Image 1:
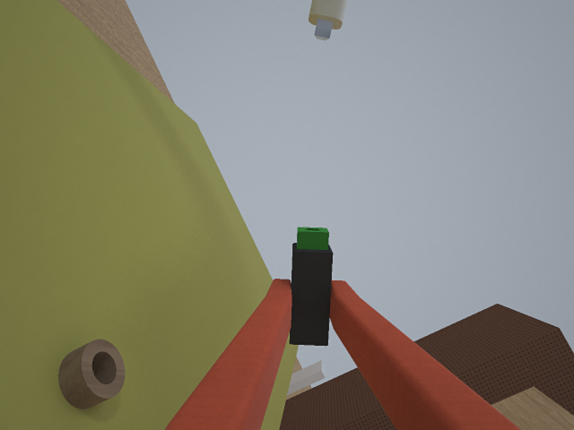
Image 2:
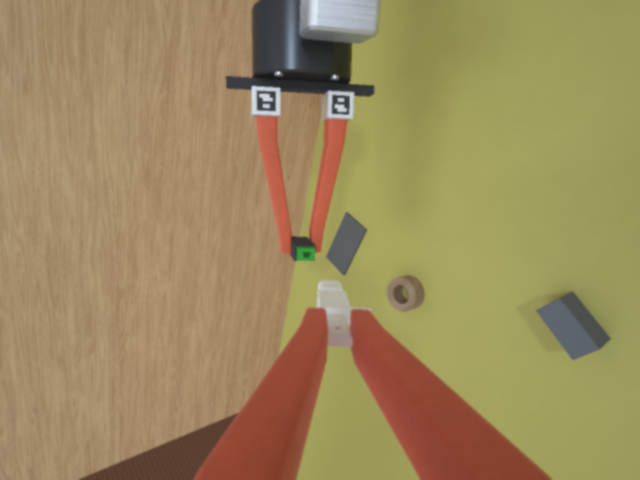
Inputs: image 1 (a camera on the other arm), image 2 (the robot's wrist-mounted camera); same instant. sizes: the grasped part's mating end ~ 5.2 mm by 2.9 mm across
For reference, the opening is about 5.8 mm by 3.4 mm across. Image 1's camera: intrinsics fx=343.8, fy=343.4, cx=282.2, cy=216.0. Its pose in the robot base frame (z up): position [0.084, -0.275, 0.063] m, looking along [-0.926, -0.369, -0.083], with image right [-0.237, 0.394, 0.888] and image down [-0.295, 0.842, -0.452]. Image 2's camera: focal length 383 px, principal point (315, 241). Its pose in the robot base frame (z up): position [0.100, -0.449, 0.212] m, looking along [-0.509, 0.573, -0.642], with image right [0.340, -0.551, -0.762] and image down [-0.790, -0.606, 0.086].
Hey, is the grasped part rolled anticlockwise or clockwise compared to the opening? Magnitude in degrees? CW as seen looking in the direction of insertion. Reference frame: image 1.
Hard to tell from this view: somewhere between 24 degrees clockwise and 5 degrees anticlockwise. I'd look again from closer, or from another side.
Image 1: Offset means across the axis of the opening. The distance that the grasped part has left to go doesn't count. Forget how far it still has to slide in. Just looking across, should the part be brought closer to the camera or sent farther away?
closer
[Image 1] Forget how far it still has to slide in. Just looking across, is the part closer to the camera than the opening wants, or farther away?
farther away
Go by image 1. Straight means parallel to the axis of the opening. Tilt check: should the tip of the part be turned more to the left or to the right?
right
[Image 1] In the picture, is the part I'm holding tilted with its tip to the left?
Yes
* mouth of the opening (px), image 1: (312, 229)
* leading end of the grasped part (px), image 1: (321, 38)
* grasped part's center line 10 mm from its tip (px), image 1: (328, 6)
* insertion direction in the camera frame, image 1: [-0.03, 0.99, 0.15]
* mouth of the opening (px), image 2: (306, 254)
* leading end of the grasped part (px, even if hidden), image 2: (329, 287)
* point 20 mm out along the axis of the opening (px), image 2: (312, 261)
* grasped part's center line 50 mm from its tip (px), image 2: (336, 325)
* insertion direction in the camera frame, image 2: [-0.20, -0.17, 0.97]
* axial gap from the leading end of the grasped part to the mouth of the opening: 64.1 mm
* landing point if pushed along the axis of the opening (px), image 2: (305, 258)
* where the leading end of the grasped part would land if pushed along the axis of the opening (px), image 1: (313, 228)
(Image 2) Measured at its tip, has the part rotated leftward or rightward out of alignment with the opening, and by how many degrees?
Rightward, 11°
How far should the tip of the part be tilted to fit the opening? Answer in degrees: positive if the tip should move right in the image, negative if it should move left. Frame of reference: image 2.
-11°
